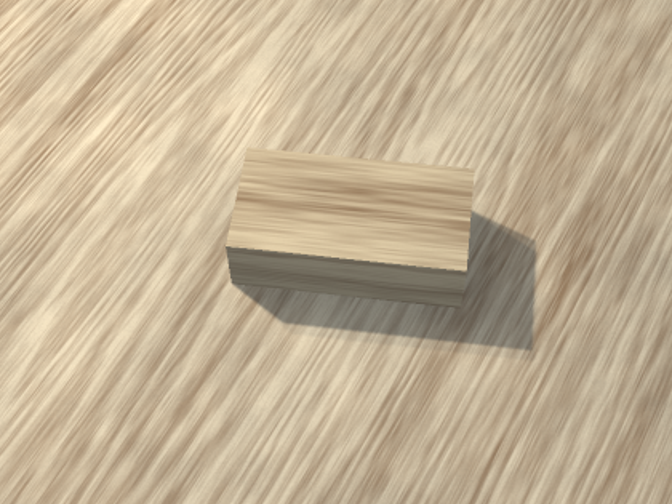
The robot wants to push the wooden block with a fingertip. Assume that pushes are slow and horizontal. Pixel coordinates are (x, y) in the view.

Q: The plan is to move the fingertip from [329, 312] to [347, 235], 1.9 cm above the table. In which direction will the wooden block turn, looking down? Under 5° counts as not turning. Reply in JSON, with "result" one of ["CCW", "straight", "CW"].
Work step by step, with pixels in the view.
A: In the view, it goes mostly up.
The center of mass is at [352, 226]. Projected to the push's height, it's at [352, 221].
The push's line passes through the center of mass.
Pushing up, through the center of mass, slides it with almost no turn.
Answer: {"result": "straight"}
